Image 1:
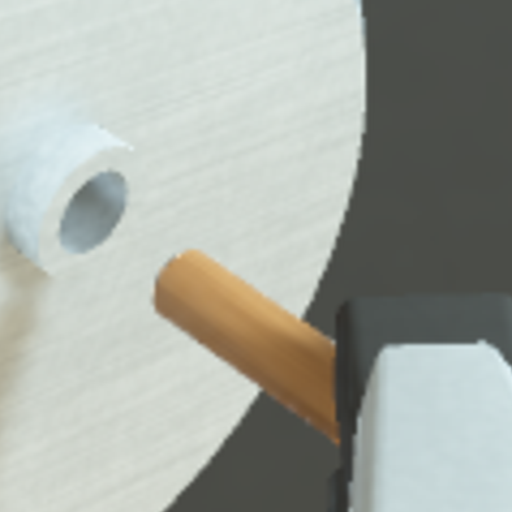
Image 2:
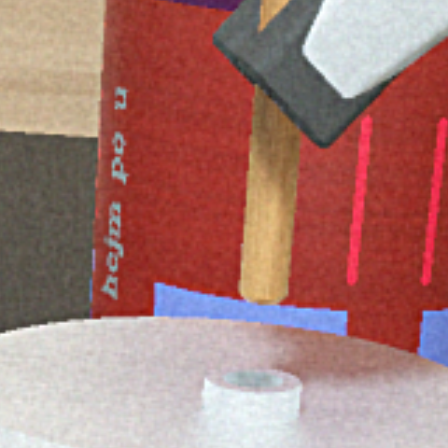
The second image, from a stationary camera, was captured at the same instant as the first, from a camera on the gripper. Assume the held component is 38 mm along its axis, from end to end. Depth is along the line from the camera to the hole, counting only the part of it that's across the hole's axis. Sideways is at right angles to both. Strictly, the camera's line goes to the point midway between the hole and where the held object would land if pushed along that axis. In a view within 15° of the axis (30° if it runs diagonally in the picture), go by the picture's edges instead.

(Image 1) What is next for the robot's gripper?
It's lined up and straight, so guide it straight in.
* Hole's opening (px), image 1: (93, 212)
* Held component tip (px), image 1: (171, 276)
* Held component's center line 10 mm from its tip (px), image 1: (302, 369)
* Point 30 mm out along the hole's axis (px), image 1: (497, 499)
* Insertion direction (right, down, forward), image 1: [-0.71, -0.36, 0.61]
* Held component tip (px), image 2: (262, 301)
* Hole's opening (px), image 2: (252, 379)
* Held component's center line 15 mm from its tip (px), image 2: (277, 120)
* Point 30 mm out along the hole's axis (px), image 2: (281, 16)
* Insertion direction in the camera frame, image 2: [-0.06, 0.89, 0.44]
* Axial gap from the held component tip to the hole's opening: 0.007 m
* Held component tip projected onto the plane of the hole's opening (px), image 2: (256, 379)
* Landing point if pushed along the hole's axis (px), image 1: (89, 217)
